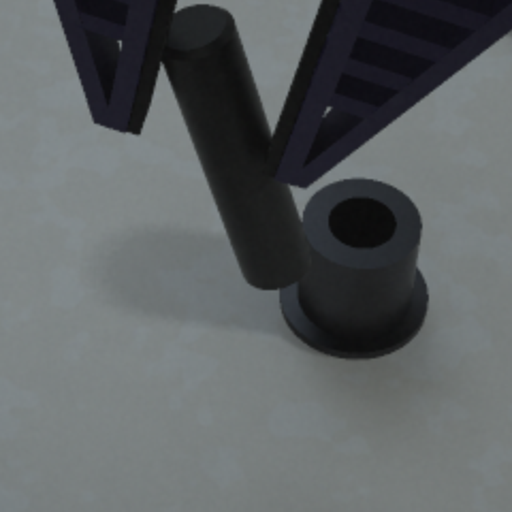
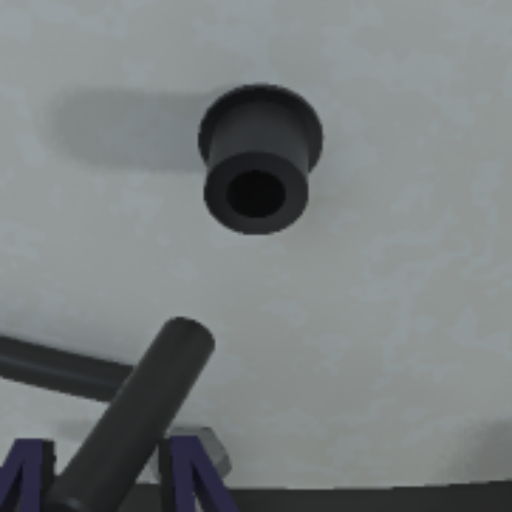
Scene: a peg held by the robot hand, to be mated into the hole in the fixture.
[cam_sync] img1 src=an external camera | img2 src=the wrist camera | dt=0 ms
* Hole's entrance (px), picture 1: [362, 222]
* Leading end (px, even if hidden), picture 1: [278, 266]
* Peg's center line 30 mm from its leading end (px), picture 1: [201, 49]
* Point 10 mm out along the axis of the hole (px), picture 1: [368, 161]
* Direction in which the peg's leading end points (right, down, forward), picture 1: [0.20, 0.67, 0.71]
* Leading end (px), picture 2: [190, 335]
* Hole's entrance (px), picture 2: [256, 194]
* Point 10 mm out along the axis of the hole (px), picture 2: [251, 242]
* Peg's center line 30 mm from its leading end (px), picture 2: [81, 502]
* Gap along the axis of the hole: 10.0 mm
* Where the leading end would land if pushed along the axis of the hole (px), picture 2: [198, 286]
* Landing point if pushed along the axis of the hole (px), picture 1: [274, 326]

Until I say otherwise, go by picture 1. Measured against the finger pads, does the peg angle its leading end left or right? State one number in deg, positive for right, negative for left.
27

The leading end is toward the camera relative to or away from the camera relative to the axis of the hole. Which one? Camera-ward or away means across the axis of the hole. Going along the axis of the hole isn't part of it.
Toward

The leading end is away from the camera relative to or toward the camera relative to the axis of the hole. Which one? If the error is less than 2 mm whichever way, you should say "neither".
Toward

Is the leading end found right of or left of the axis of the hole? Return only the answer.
Left

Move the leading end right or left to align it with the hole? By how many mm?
Right, 8.6 mm
